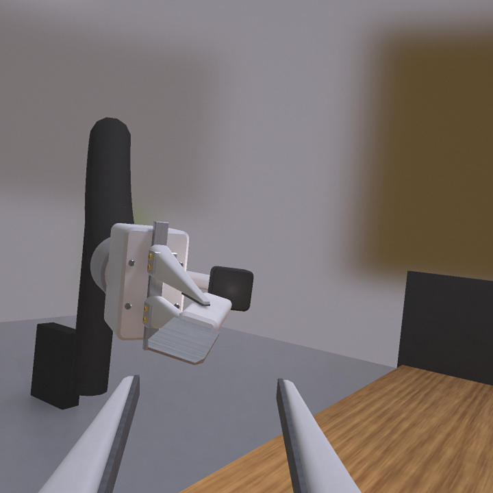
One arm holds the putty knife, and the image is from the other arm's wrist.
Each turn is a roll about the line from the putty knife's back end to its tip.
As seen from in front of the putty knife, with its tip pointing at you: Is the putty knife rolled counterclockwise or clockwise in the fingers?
Clockwise
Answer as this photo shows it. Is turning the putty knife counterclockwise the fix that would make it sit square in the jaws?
Yes
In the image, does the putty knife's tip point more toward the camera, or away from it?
Toward
